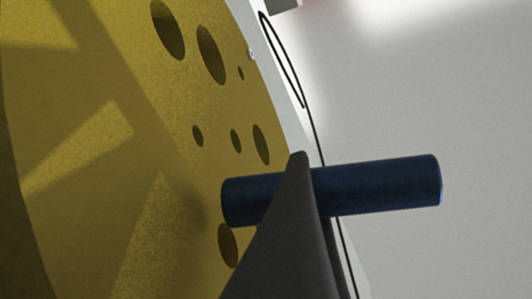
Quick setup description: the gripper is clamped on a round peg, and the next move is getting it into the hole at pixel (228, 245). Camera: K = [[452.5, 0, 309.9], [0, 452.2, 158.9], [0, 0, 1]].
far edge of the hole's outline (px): (236, 242)
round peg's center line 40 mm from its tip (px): (396, 184)
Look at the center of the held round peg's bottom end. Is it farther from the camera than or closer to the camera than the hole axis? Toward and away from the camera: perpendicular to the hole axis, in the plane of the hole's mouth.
closer
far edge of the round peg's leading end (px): (232, 202)
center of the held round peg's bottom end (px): (227, 203)
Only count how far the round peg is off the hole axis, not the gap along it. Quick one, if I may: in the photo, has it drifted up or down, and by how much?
Up, 10 mm
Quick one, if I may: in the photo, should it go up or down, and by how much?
Down, 10 mm
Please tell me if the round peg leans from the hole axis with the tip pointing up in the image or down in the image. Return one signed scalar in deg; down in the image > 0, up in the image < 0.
-9
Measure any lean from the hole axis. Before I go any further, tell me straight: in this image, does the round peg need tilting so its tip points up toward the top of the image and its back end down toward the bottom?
No
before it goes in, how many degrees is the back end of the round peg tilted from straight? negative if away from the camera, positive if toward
-6°
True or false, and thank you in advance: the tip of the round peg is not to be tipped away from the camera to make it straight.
False
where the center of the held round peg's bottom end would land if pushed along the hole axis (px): (202, 210)
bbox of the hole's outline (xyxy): [217, 222, 238, 268]
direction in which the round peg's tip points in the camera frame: [-0.99, 0.12, 0.08]
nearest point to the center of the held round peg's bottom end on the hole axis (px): (251, 239)
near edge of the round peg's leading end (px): (220, 204)
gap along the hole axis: 7 mm
